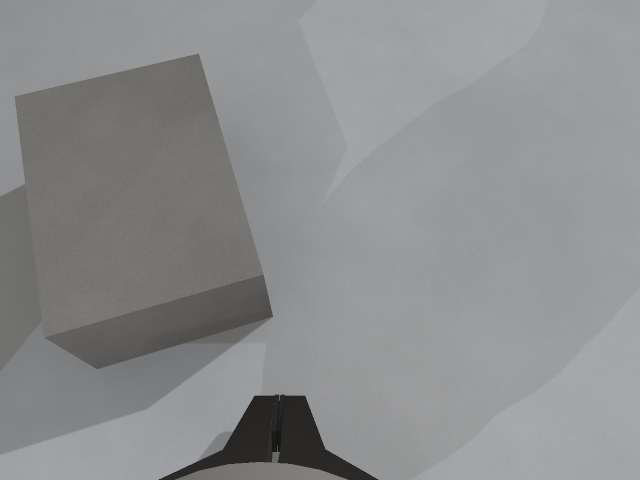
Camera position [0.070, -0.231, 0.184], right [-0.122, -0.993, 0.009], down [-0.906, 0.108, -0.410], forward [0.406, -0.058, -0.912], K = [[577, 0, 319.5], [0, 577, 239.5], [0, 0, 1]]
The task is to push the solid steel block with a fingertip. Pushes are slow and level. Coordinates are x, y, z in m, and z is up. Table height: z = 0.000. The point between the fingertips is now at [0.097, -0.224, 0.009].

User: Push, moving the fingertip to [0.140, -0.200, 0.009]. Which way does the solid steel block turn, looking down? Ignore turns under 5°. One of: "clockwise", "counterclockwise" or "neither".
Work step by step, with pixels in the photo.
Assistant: The push goes from [280, 404] to [191, 277].
In the photo, it goes mostly up.
The center of mass is at [148, 210]. Projected to the push's height, it's at [156, 224].
The push's line passes through the center of mass.
Pushing up, through the center of mass, slides it with almost no turn.
Answer: neither
